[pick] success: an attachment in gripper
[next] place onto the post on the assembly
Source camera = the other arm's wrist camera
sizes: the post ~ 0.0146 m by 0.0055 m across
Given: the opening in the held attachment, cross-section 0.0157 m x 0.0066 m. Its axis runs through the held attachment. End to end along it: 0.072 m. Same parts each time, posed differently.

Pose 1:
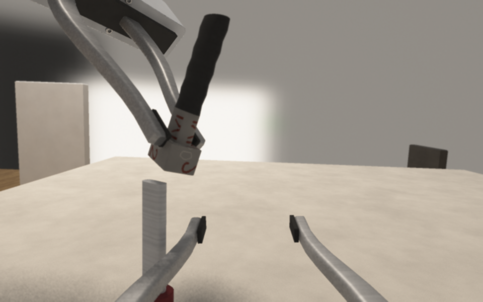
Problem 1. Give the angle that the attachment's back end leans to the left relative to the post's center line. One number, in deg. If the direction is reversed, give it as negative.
-16.3

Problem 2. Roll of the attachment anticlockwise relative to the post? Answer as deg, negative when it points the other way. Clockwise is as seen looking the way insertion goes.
-20.8

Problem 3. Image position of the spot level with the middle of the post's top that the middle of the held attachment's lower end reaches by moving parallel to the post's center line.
(169, 181)

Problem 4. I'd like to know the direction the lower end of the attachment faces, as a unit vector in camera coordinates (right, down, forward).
[-0.32, 0.94, 0.11]

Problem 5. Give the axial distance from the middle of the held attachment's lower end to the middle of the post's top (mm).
7.9 mm

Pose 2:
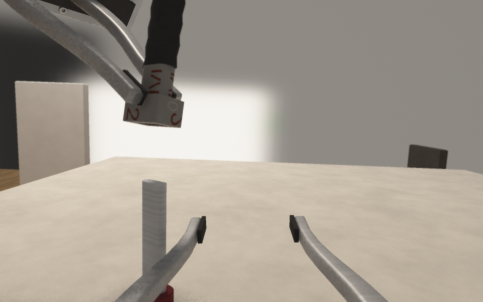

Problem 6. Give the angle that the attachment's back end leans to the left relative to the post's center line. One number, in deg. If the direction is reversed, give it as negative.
-7.1

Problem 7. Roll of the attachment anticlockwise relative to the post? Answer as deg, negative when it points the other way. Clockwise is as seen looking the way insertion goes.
-0.6

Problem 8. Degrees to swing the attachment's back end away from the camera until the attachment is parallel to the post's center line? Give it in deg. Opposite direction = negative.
-6.7

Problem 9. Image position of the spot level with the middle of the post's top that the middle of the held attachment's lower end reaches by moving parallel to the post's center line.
(151, 181)

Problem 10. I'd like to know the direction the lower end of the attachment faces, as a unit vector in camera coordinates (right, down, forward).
[-0.12, 0.99, -0.03]

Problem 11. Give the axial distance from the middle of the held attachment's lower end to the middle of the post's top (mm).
27.2 mm

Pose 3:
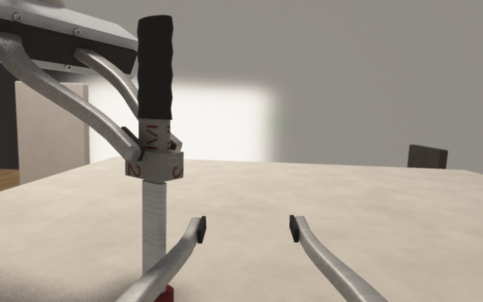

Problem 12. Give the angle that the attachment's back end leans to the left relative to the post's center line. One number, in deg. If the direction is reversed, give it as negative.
0.0

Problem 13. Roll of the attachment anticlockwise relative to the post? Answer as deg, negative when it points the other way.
0.0

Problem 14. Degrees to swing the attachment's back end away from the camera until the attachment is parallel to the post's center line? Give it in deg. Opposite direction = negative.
0.0

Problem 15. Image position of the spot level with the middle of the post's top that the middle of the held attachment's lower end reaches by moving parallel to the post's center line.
(154, 181)

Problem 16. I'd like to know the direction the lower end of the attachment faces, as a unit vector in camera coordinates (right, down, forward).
[-0.04, 0.99, 0.12]

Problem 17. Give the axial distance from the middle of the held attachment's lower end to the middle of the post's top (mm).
2.6 mm

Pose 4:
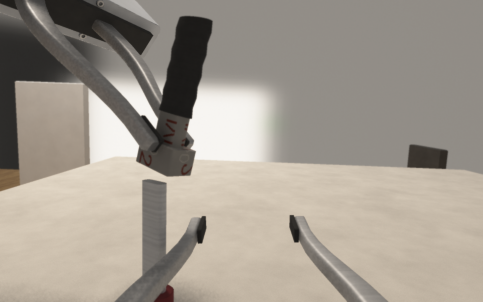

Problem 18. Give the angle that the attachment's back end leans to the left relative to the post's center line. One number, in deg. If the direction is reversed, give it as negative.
-11.2

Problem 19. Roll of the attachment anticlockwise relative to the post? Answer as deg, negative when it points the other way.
-2.3

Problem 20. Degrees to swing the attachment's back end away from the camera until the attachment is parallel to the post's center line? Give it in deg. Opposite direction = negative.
3.9

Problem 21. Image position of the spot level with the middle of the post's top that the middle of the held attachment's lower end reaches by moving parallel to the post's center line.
(162, 180)

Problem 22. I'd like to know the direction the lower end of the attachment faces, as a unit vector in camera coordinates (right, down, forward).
[-0.24, 0.96, 0.13]

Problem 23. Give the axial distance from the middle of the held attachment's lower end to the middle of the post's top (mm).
5.8 mm

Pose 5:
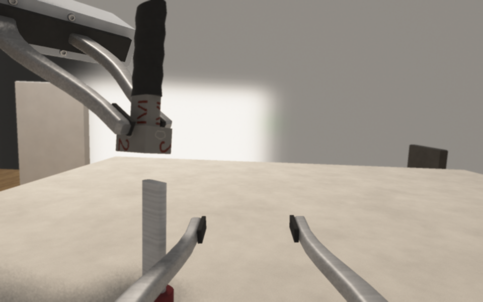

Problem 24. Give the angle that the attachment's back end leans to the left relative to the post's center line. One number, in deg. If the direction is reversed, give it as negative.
-3.0

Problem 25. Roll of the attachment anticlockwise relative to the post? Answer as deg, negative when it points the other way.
-3.6

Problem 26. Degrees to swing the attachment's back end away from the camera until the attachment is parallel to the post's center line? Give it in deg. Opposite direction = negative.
-6.3

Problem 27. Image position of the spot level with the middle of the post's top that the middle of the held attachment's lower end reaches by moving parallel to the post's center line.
(143, 179)

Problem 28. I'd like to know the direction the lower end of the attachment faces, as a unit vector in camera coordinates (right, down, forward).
[-0.05, 1.00, 0.00]

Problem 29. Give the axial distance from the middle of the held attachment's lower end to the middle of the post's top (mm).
13.2 mm

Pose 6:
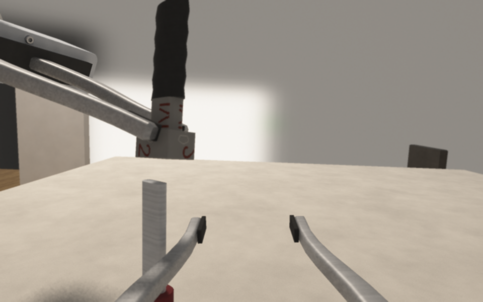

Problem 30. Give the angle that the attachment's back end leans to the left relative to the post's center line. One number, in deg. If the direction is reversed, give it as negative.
-2.7

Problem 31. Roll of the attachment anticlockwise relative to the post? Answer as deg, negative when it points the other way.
-4.6

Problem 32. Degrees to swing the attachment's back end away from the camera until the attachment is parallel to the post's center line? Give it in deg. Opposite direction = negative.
-7.7

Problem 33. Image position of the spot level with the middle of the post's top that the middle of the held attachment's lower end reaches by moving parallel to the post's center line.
(164, 184)

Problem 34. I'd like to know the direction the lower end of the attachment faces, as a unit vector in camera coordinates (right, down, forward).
[-0.05, 1.00, -0.03]

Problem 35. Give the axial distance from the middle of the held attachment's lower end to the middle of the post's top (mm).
12.0 mm

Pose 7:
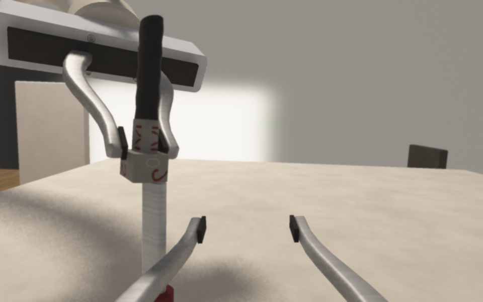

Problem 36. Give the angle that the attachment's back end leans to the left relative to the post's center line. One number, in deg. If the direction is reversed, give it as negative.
-3.1

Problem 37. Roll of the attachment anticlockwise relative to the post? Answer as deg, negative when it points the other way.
-21.8

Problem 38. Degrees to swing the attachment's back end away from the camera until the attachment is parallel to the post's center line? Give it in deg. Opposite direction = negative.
-2.3

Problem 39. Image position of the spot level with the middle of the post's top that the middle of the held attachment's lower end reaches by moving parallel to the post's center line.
(142, 182)

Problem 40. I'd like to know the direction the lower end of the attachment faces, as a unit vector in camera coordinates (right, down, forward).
[-0.08, 1.00, 0.06]

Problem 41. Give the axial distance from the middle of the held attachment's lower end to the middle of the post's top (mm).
2.2 mm
